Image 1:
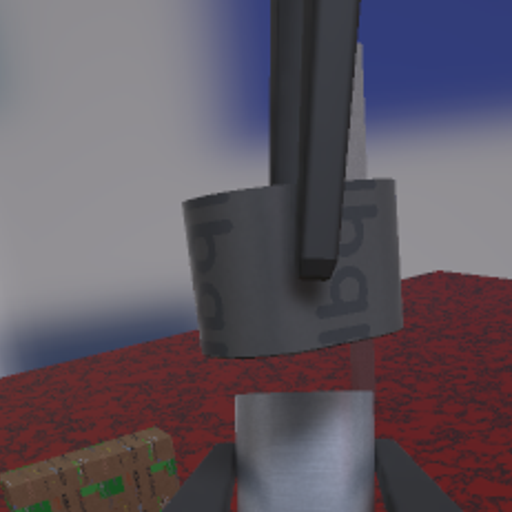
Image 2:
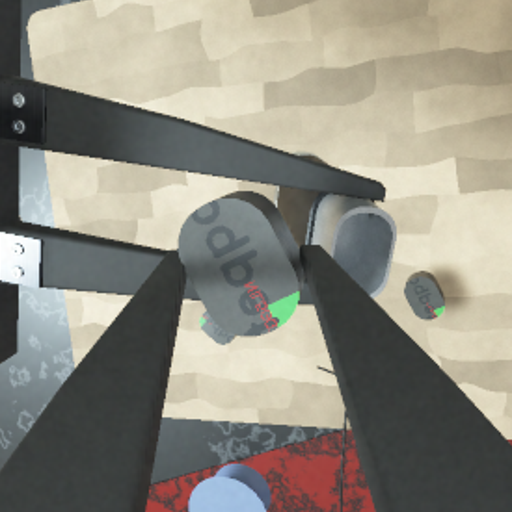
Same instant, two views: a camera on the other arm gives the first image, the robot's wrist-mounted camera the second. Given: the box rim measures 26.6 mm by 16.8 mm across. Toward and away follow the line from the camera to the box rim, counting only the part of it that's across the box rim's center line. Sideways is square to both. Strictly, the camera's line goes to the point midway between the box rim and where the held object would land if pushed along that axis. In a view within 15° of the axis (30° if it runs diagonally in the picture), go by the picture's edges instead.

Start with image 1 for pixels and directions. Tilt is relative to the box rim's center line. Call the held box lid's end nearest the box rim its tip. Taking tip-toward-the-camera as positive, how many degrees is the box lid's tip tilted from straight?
-14 degrees
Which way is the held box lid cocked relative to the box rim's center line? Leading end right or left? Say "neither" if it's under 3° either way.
Right
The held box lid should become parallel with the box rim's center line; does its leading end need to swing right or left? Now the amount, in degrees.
4° left
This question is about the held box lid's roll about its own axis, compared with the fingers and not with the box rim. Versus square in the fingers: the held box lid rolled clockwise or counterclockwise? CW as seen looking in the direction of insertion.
Counterclockwise
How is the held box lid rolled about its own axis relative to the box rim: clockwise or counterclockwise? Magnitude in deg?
35° counterclockwise
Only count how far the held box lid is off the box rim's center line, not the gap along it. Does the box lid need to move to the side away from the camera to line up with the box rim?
Yes
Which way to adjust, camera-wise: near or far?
Far.
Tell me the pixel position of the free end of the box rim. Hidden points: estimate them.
(303, 394)
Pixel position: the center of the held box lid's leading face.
(304, 340)
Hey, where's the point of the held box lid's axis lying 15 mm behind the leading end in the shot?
(294, 236)
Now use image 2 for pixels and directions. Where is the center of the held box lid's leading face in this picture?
(252, 251)
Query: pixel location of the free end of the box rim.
(361, 255)
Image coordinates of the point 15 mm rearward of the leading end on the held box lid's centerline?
(242, 263)
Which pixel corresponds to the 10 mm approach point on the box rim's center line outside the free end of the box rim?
(371, 267)
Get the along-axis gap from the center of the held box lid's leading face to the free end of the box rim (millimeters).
6
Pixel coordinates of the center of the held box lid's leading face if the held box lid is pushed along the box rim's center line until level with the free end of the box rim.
(250, 245)
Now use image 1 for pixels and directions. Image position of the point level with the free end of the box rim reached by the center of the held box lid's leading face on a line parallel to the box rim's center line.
(305, 383)
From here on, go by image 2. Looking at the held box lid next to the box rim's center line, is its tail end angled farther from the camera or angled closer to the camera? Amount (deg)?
12° closer
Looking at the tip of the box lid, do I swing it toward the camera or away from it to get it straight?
Toward
